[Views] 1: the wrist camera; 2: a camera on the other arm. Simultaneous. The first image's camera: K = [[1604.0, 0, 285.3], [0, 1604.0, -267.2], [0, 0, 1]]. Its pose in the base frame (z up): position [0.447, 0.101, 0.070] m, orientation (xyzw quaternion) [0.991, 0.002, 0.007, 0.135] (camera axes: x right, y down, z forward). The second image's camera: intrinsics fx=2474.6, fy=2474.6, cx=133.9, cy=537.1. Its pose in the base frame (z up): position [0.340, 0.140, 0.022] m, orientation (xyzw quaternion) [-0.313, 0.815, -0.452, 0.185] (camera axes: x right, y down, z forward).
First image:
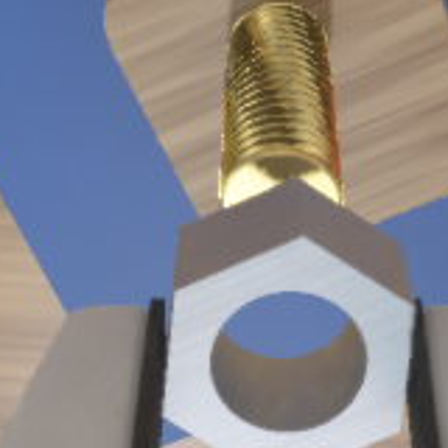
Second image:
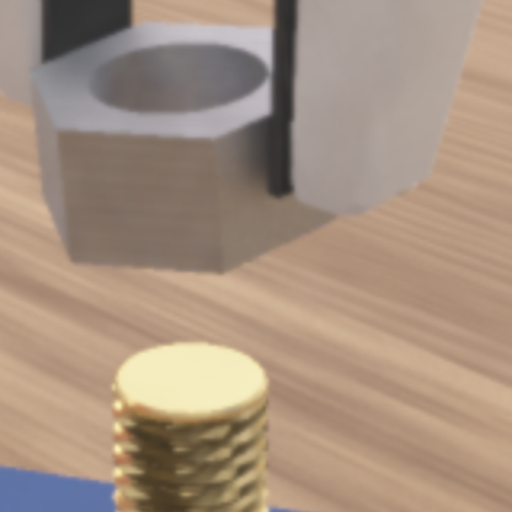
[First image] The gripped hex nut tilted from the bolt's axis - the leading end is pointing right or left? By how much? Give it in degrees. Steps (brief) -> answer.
Leading end at (283, 292)
10 mm back along its center line: (288, 361)
If it were straight, that would be at (284, 367)
The difference has a component of 3.9 px right
At about 12.49 px/mm, that's 3.9 / 12.49 = 0.3 mm
Its back end leans asin(0.3 / 10) = 2° that way, so its leading end points left
Final answer: 2° left

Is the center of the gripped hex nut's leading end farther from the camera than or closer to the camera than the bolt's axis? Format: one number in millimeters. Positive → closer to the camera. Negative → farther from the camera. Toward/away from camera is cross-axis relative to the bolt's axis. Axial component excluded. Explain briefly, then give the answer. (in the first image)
The first image: leading end at (283, 292), bolt at (281, 206)
The second image: leading end at (187, 210), bolt at (189, 377)
Let g be the gap along the axis, d the offset away from the first image's camera, and s the offset to the right in the first image
s ≈ 0.1 mm
In the first image it looks 7.1 mm out along the axis: 0.53 g + 0.85 d = 7.1
In the second image it looks 11.9 mm out along the axis: 0.88 g + 0.36 d + 0.3 s = 11.9
Solving: g = 13.5 mm, d = -0.1 mm
Final answer: 0.1

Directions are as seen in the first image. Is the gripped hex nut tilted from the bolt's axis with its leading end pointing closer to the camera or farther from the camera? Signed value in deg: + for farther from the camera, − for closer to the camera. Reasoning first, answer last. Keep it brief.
If it were straight, the gripped hex nut would be seen about 35° from end-on
It's seen about 31° from end-on
Its back end leans 35 - 31 = 4° closer to the camera, so its leading end points farther from the camera
Final answer: 4
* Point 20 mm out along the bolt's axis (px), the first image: (283, 340)
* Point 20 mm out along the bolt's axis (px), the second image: (188, 125)
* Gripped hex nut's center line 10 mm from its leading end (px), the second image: (177, 80)
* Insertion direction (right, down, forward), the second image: [0.02, 0.85, 0.52]
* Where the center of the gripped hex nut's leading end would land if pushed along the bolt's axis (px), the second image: (189, 376)
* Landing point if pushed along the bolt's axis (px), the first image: (281, 206)

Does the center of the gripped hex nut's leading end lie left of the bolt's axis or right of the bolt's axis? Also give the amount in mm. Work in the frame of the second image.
0.1 mm left

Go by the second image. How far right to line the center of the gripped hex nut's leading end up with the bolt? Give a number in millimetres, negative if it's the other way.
0.1
